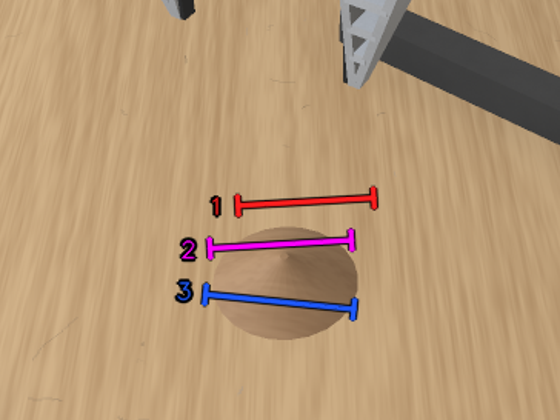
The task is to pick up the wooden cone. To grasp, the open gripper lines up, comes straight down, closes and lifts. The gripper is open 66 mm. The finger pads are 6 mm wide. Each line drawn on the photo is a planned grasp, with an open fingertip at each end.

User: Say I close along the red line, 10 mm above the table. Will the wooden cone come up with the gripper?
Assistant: No
